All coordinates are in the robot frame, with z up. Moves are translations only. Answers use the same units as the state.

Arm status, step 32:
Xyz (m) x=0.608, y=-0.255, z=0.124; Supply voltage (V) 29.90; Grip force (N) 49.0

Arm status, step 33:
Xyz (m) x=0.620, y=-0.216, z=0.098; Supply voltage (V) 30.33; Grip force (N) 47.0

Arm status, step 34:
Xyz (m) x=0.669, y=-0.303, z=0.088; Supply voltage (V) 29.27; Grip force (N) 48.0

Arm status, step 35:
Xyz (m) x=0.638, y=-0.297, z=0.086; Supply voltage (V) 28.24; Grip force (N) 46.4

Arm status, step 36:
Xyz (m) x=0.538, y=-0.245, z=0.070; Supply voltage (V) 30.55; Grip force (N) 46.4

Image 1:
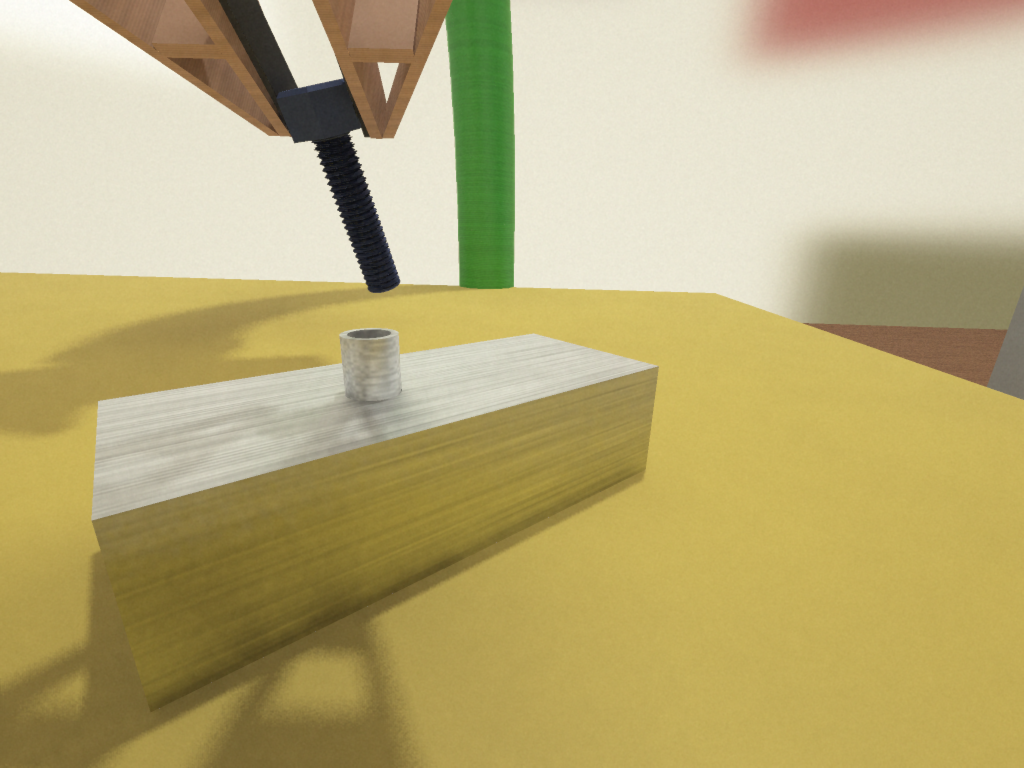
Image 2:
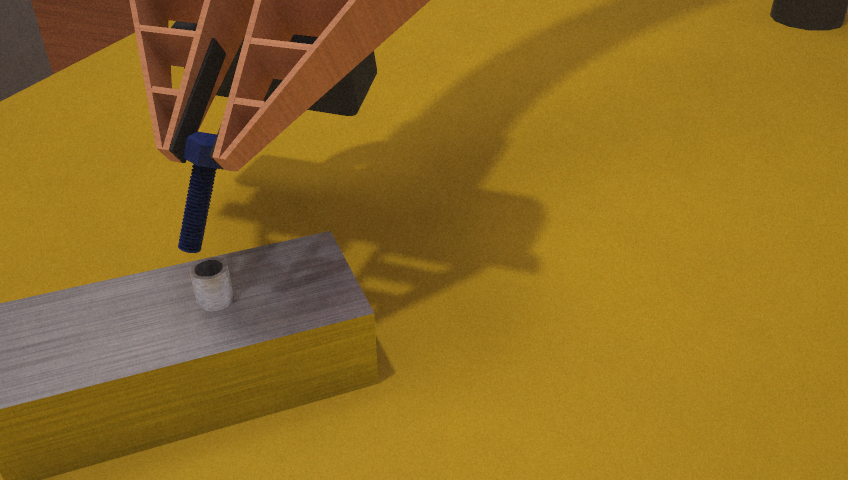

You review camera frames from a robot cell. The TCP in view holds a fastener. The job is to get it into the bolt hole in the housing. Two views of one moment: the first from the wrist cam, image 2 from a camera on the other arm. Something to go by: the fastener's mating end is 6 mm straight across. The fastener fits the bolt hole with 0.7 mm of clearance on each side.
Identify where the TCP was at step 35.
x=0.638, y=-0.297, z=0.086

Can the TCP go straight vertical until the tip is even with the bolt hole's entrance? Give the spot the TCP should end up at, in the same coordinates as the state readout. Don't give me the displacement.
x=0.538, y=-0.245, z=0.062
